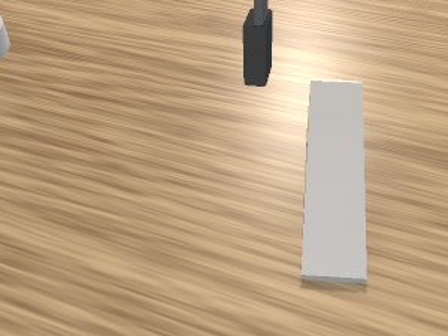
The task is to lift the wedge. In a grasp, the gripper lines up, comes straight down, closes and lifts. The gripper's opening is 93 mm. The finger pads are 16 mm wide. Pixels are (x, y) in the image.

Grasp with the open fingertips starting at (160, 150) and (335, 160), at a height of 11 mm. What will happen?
A finger hits the wedge on the way in.
